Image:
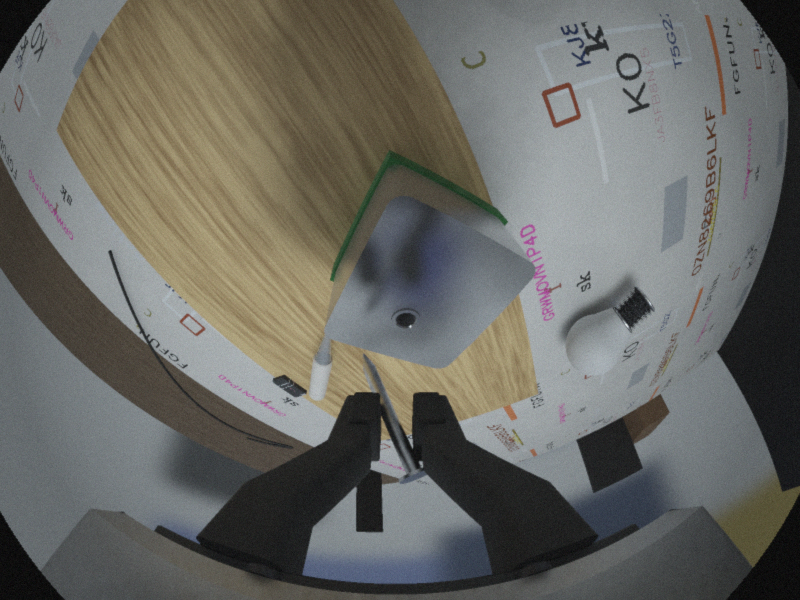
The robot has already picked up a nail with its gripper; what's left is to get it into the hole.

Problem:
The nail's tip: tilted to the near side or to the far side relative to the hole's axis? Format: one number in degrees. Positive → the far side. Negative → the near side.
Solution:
0

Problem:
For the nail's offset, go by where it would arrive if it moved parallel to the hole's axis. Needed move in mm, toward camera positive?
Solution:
7.3 mm

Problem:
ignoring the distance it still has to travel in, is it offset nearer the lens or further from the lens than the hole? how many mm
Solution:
further from the lens, 7.3 mm

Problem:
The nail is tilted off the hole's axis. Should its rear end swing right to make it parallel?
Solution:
no

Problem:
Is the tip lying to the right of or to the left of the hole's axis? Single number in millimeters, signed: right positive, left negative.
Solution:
-16.0

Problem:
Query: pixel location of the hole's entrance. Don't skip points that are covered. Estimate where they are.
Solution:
(405, 320)

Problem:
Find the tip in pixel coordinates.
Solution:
(363, 353)

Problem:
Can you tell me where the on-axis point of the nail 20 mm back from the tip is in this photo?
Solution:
(381, 398)

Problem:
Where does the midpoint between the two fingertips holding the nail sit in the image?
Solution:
(396, 413)

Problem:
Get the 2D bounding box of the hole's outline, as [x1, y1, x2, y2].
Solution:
[396, 313, 415, 327]

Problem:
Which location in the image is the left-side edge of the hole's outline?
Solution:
(396, 321)

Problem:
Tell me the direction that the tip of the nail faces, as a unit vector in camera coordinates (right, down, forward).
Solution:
[-0.37, -0.60, 0.71]

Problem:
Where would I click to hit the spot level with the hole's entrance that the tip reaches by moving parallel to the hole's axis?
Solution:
(364, 334)

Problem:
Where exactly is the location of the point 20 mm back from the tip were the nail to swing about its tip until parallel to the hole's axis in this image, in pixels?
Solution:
(361, 401)
